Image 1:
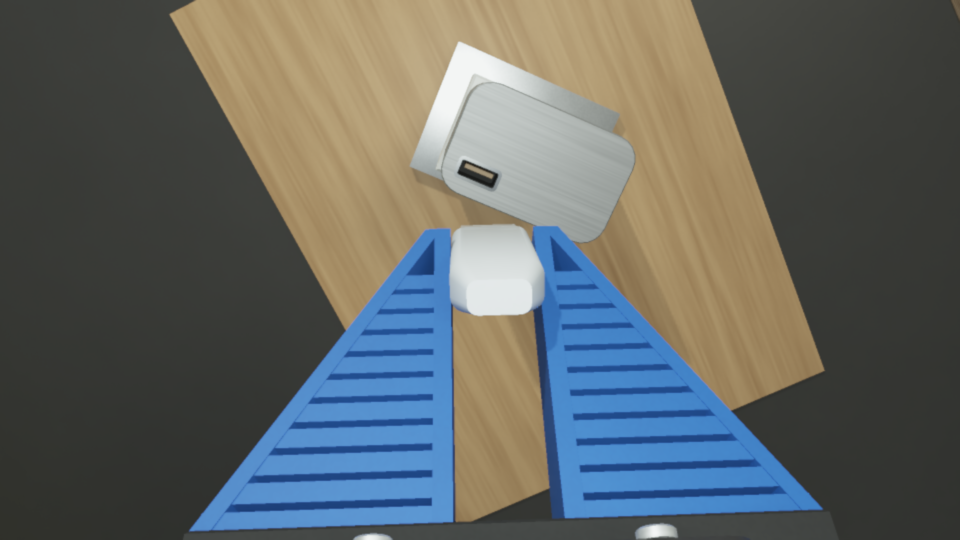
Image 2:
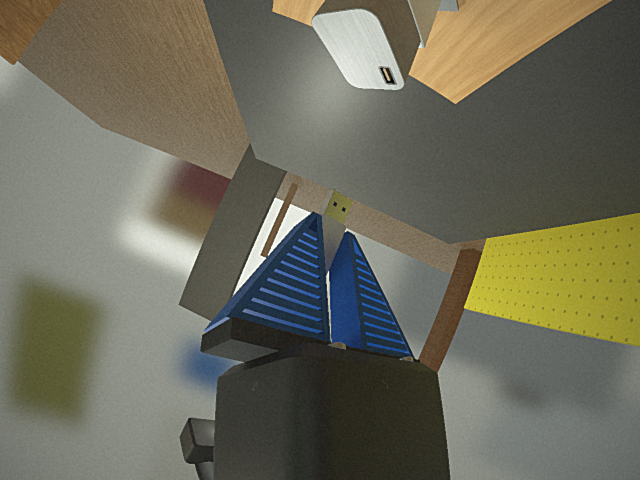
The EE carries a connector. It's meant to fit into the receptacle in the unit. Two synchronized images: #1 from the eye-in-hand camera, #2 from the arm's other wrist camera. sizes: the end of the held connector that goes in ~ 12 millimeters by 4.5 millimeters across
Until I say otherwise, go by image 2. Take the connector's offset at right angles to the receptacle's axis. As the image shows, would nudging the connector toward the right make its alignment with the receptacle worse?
Yes

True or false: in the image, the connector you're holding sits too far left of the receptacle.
False

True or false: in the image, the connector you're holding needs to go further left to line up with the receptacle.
True

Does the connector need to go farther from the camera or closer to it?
Farther from the camera, by 3.4 mm.
